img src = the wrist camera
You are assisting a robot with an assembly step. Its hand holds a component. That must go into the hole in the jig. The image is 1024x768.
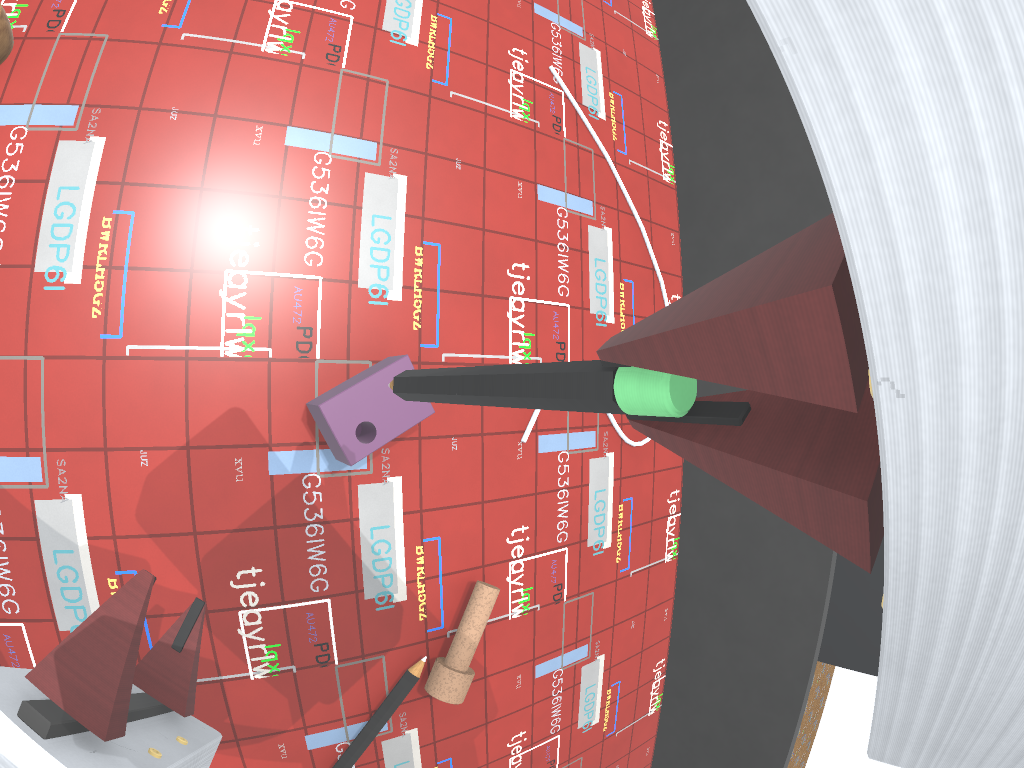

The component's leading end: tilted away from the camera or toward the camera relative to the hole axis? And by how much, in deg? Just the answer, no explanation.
0°
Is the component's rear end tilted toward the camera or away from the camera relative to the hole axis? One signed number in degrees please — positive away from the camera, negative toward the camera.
0
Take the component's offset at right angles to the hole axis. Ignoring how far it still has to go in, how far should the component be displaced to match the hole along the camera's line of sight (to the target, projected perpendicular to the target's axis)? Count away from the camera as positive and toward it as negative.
+18.9 mm
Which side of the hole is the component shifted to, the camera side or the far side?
The camera side, 18.9 mm.
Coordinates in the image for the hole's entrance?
(366, 432)
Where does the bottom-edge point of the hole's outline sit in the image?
(364, 443)
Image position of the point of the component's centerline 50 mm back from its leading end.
(454, 385)
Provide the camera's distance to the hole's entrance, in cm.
26.9 cm
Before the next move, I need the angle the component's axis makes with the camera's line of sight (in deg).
23°
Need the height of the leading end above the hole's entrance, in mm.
69.1 mm
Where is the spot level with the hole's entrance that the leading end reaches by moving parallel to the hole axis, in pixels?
(337, 384)
